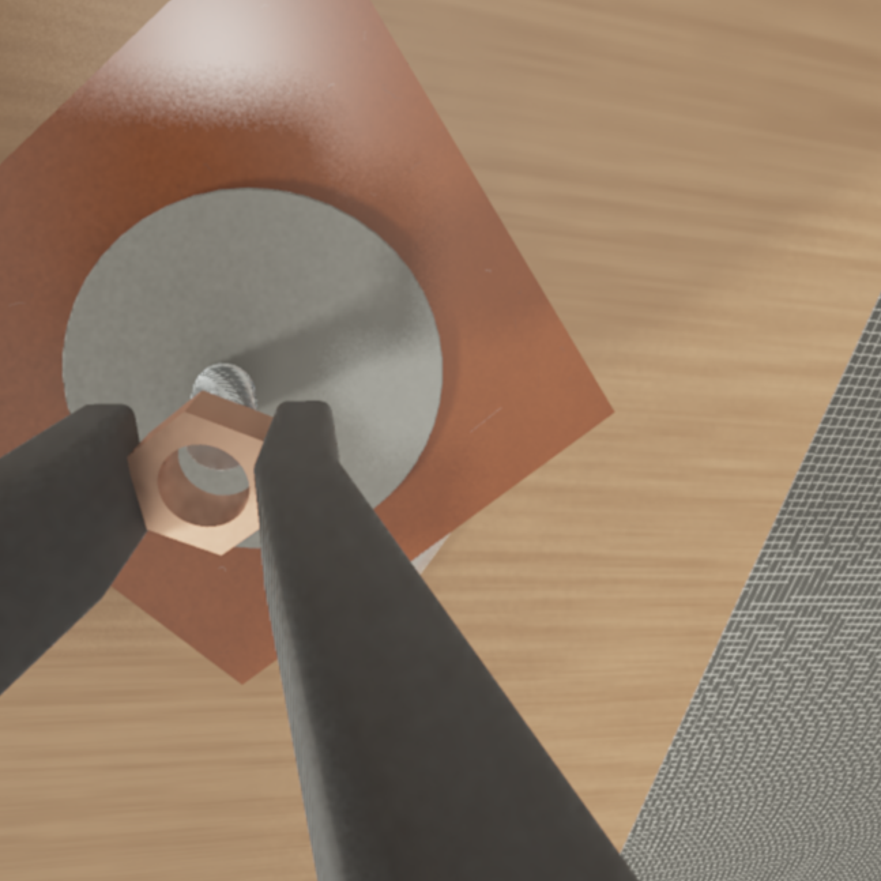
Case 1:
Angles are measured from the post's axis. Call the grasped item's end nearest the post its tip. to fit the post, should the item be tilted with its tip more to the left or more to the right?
left
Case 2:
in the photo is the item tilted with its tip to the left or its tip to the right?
right
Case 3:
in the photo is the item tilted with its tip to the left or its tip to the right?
right
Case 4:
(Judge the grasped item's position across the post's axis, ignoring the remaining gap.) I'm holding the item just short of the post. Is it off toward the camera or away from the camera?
It's off away from the camera.
